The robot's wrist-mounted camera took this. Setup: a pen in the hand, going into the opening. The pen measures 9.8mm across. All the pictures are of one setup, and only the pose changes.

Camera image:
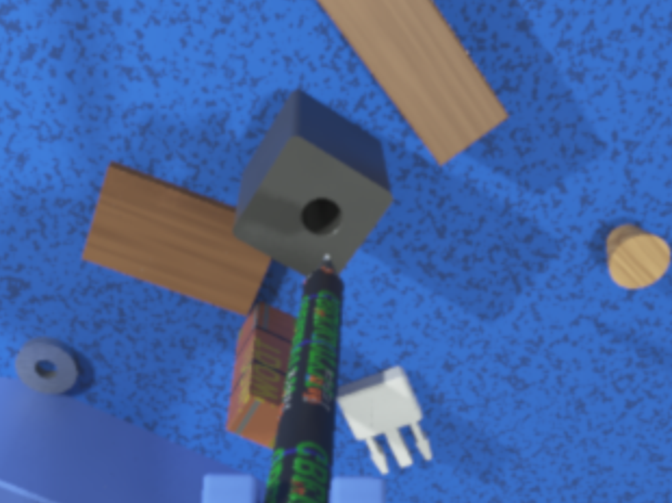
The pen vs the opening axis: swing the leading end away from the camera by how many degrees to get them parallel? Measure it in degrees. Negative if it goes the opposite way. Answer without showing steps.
-8.2
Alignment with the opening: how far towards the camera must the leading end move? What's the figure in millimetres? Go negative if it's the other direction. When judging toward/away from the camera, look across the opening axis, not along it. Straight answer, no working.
+1.8
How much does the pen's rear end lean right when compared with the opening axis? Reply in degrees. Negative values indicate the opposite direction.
-3.0
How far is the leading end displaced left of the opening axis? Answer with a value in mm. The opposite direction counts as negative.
-1.2
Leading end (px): (327, 256)
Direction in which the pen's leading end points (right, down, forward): [0.06, -0.45, 0.89]

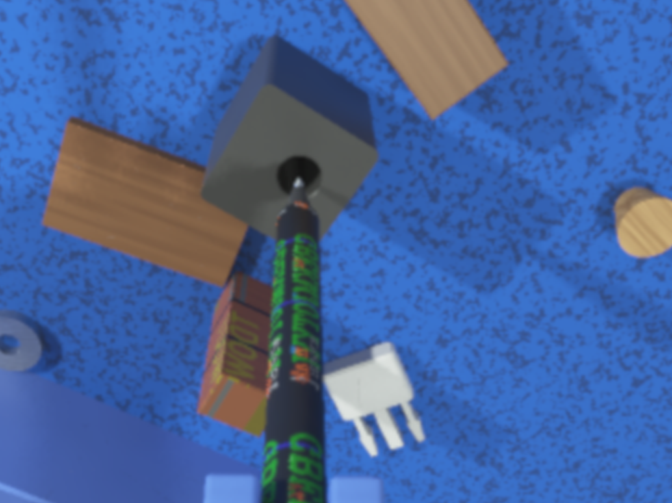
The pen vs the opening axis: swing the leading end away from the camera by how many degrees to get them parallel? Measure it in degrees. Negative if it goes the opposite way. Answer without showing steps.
+0.3
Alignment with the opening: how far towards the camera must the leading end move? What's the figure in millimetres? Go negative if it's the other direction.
-0.3
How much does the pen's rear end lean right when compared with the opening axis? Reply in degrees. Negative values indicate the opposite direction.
+0.3
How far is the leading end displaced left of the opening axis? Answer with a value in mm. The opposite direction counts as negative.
+0.2
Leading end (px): (298, 180)
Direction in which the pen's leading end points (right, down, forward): [0.00, -0.60, 0.80]

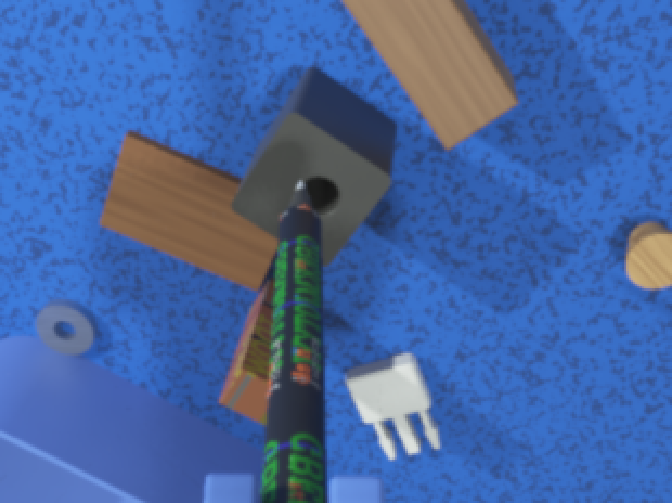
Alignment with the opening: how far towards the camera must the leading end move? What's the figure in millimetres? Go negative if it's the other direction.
-12.2
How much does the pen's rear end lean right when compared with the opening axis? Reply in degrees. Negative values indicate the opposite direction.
+6.8
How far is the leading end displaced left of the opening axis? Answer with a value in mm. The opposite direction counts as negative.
+5.7
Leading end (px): (301, 183)
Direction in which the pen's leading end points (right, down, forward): [0.00, -0.60, 0.80]
